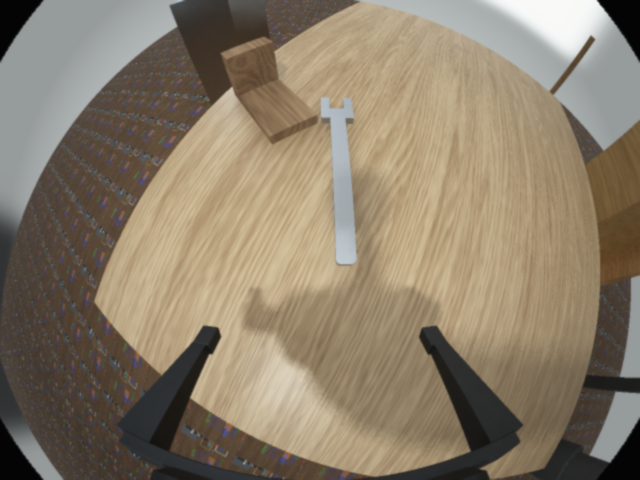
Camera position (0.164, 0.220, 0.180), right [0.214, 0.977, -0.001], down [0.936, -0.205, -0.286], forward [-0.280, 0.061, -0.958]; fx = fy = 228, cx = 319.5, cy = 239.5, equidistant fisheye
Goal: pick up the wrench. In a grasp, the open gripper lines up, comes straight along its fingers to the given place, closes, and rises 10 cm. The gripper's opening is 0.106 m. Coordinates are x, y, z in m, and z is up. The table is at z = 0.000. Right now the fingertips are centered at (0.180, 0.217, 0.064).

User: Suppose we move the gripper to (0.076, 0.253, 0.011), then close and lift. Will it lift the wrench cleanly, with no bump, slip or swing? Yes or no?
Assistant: No

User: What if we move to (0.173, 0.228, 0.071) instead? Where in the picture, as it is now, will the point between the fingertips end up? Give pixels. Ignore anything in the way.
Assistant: (340, 320)
